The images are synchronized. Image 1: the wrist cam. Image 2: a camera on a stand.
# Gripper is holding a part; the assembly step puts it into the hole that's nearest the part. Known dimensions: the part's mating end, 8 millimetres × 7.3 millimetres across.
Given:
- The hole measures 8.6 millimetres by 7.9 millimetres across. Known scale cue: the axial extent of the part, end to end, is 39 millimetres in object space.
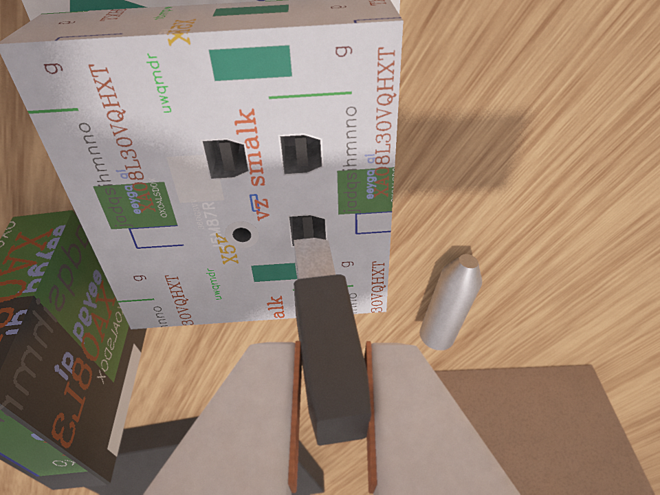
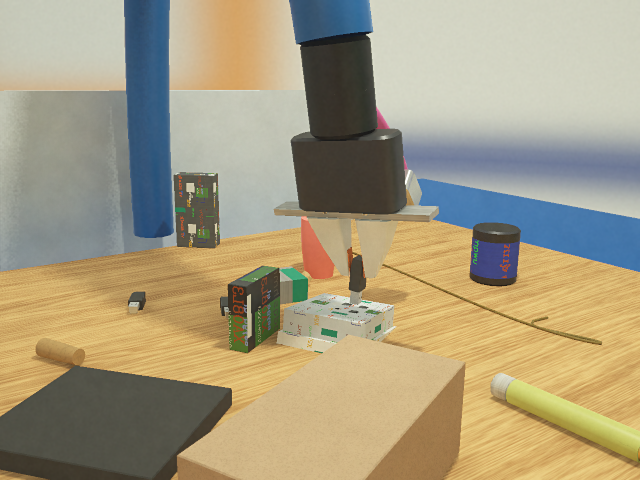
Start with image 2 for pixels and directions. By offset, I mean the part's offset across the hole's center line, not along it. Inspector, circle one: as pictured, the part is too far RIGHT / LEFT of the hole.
Right
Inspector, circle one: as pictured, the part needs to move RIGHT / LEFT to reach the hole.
Left
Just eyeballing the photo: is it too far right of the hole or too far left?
It's too far right.
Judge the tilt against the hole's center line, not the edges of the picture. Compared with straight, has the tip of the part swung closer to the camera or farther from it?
farther
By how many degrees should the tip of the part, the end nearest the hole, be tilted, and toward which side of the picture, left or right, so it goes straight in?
2° to the right
